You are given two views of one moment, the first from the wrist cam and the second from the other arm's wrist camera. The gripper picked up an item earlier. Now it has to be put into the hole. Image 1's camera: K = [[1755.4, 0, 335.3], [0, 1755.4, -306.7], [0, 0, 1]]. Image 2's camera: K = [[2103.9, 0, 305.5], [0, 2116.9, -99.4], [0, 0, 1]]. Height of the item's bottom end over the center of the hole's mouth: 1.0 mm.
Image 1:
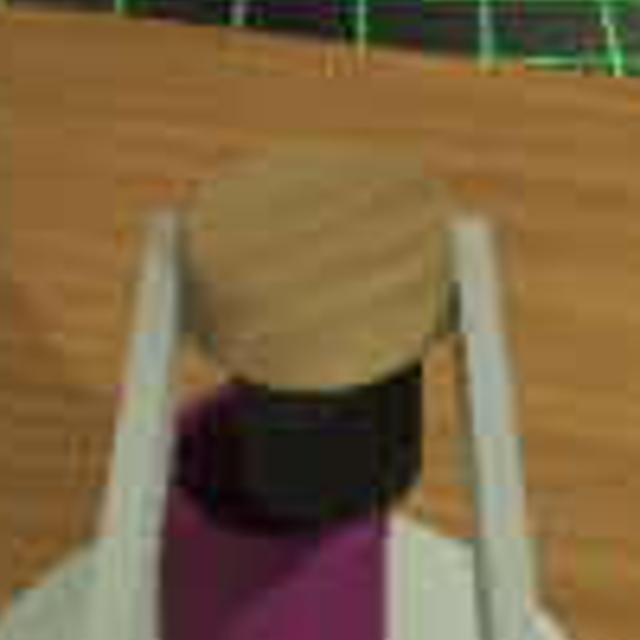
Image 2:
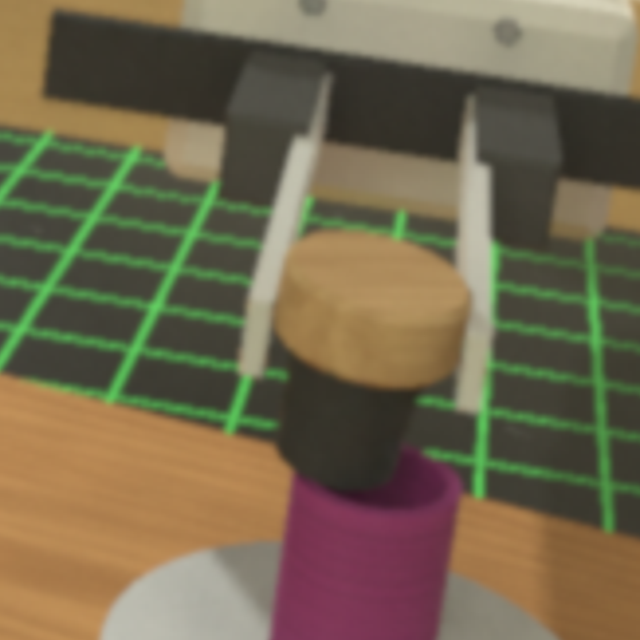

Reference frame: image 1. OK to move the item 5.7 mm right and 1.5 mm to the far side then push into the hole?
No. That move goes the wrong way. Swing the item's rear end 5° right and 4° to the near side, pivoting on its bottom. Move the item 5.7 mm left and 1.5 mm to the far side. Then push it straight in.
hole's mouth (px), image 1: (272, 459)
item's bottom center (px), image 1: (336, 462)
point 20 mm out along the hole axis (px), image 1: (273, 275)
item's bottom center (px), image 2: (334, 455)
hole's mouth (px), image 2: (377, 475)
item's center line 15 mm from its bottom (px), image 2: (361, 349)
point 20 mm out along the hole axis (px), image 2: (400, 325)
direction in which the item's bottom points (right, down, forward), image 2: [-0.22, 0.94, 0.25]
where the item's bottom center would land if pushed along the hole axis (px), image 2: (333, 463)
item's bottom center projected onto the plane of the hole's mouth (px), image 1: (336, 471)

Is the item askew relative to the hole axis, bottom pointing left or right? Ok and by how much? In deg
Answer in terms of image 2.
5° left

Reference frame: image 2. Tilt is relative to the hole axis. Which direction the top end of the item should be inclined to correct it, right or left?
It should be inclined to the left.
